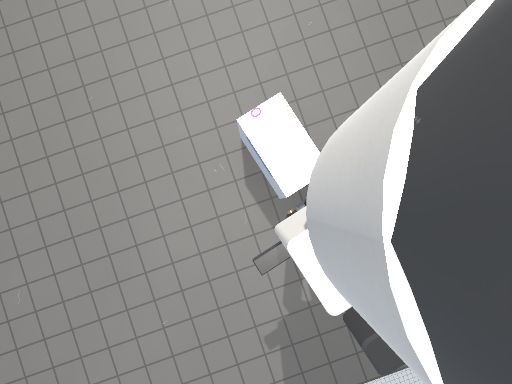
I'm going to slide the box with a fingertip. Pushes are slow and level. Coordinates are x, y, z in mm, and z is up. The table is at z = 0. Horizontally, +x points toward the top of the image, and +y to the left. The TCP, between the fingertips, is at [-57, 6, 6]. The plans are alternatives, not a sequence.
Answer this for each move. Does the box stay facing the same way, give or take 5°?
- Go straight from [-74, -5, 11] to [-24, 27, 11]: Yes.
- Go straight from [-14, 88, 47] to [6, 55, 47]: No.
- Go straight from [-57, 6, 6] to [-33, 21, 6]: Yes.
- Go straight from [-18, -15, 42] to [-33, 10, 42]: No.
